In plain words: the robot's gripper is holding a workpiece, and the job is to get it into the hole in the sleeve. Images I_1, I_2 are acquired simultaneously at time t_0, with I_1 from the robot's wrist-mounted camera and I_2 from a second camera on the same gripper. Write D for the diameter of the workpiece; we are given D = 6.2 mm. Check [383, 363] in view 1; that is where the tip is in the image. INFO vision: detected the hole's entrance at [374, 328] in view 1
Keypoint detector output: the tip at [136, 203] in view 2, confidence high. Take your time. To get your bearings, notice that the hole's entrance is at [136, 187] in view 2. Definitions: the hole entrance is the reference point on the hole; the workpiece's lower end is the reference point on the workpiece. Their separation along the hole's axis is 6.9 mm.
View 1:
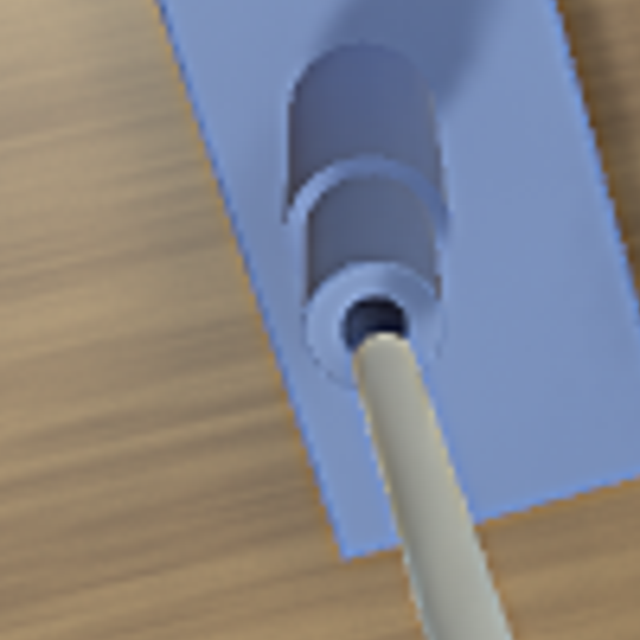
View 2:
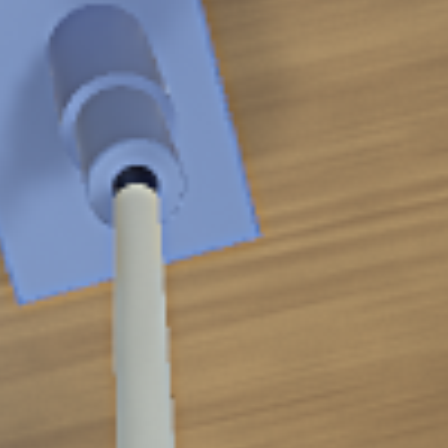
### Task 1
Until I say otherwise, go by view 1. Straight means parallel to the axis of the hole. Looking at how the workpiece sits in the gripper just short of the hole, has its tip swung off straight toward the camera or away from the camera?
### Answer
Its tip has swung 4° away from the camera.
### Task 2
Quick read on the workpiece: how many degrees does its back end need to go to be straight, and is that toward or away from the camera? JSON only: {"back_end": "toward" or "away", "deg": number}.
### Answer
{"back_end": "away", "deg": 4}
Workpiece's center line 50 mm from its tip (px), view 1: [462, 618]
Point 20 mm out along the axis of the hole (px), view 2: [153, 246]
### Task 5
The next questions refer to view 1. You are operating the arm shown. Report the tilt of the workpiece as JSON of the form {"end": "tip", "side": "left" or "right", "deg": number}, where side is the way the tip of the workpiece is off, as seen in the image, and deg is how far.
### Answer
{"end": "tip", "side": "left", "deg": 5}
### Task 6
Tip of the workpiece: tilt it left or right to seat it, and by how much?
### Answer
Right by 5°
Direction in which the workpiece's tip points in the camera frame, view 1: [-0.19, -0.21, 0.96]
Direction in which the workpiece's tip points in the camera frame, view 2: [0.00, -0.34, 0.94]
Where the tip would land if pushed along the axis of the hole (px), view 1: [381, 332]
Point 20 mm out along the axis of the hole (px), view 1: [379, 424]
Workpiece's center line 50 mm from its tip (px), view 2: [144, 414]
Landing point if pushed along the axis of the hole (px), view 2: [131, 184]
